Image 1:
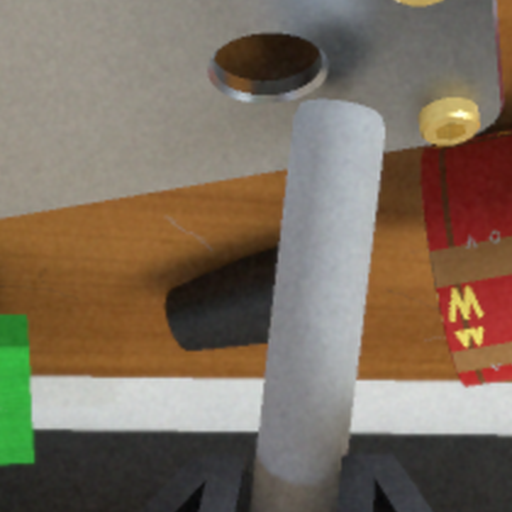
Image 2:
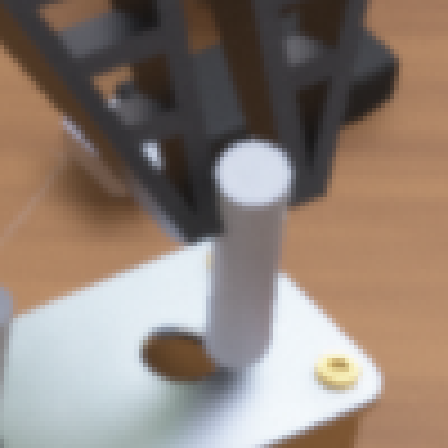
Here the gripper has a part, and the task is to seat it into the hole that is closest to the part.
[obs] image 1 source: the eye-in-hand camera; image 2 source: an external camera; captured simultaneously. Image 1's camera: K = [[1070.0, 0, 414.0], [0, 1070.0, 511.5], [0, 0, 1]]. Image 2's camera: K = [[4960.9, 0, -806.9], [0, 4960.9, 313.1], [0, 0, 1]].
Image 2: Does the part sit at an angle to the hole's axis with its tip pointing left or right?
Right

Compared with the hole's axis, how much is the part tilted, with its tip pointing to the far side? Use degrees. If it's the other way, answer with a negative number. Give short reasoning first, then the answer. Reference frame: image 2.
Tip at [237, 342]
30 mm back along its center line: [248, 228]
If it were straight, that would be at [272, 163]
The difference has a component of 56.6 px to the near side
At about 5.66 px/mm, that's 56.6 / 5.66 = 10.0 mm
Its rear end leans asin(10.0 / 30) = 19° that way, so its tip points to the far side
So: +19
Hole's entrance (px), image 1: [268, 70]
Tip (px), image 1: [341, 113]
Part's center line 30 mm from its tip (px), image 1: [302, 447]
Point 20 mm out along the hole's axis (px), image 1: [291, 287]
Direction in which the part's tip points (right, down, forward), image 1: [0.12, -0.99, -0.08]
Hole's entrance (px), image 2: [180, 354]
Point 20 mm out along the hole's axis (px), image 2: [201, 236]
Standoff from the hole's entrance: 2.8 mm
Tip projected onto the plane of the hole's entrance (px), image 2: [234, 359]
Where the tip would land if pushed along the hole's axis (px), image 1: [337, 83]

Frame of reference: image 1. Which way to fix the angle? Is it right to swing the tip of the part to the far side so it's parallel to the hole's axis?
Yes

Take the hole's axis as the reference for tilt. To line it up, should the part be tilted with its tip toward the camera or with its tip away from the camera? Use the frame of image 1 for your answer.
Tilt it 15° with its tip away from the camera.
